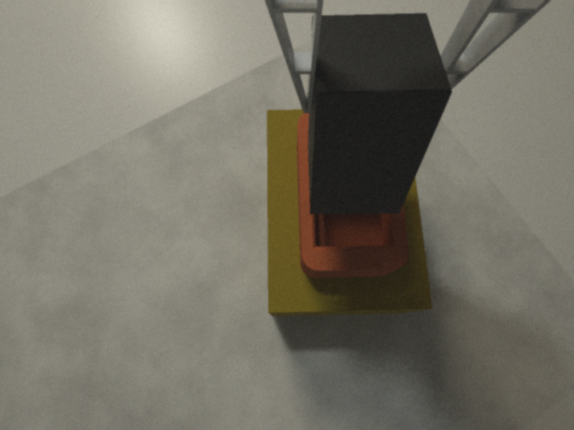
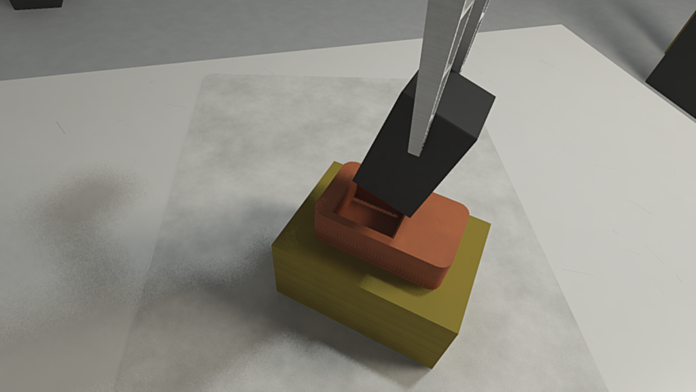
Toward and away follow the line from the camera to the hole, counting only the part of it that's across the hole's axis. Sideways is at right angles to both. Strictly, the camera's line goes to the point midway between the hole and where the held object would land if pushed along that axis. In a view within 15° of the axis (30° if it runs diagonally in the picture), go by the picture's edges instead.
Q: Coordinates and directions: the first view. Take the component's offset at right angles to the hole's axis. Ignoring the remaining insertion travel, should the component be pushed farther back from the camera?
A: No.
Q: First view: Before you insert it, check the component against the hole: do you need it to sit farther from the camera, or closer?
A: Closer
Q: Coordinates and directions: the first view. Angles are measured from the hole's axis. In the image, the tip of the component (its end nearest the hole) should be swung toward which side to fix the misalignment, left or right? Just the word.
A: left
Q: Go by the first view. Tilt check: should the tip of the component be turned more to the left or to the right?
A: left
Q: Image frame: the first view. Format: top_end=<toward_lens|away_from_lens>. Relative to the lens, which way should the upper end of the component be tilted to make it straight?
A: top_end=toward_lens
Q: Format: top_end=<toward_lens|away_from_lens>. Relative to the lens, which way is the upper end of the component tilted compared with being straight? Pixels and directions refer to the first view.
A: top_end=away_from_lens
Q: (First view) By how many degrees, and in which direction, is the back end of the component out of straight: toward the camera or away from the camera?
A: 12.4°, away from the camera
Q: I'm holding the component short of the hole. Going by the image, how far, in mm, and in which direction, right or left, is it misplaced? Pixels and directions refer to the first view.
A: 9 mm, left
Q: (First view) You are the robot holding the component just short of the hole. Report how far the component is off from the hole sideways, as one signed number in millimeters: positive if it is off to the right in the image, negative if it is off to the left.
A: -9 mm
